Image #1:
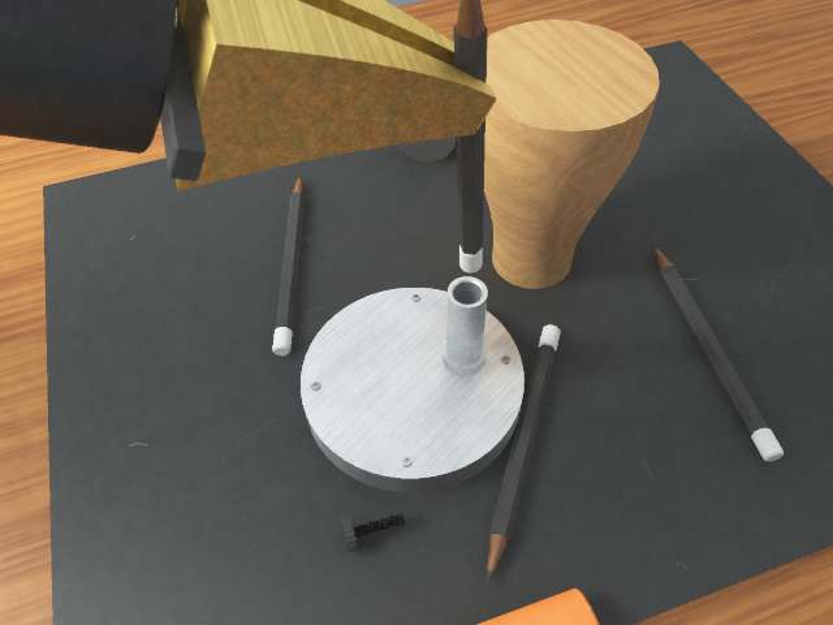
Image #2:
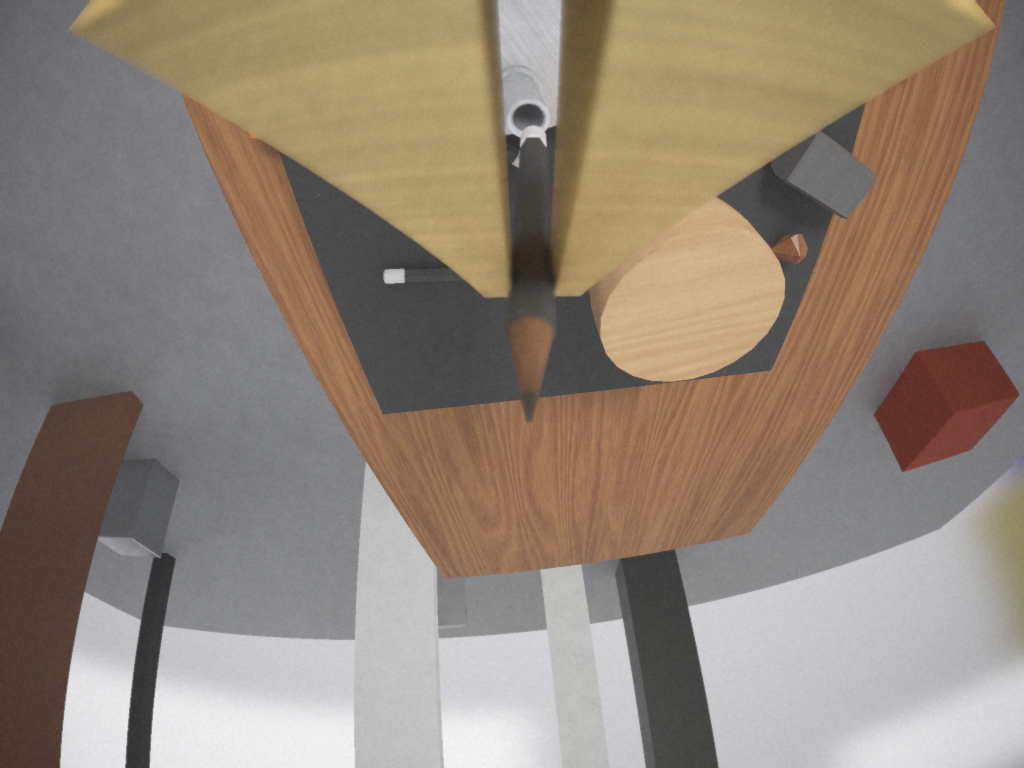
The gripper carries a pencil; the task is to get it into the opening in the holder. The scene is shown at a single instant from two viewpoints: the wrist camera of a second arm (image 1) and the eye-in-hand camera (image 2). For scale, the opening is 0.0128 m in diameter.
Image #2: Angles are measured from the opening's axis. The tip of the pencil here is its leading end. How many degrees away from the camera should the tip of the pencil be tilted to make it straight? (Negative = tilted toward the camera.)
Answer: -6.6°
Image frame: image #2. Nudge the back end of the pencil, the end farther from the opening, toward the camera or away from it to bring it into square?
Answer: Away from it
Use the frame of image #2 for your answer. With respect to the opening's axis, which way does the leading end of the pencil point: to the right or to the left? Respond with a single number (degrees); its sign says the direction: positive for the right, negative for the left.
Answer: 5.3
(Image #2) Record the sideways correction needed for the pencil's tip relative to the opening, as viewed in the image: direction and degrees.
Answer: Left, 5.3°
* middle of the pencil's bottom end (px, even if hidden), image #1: (470, 264)
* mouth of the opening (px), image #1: (467, 291)
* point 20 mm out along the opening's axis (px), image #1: (469, 261)
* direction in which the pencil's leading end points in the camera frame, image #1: [0.07, 0.49, 0.87]
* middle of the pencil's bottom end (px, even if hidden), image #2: (533, 136)
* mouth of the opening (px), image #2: (528, 119)
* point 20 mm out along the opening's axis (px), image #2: (534, 136)
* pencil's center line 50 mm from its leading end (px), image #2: (532, 186)
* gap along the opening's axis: 17.9 mm
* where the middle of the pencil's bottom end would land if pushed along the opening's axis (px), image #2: (528, 120)
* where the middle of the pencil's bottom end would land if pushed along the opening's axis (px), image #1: (469, 291)
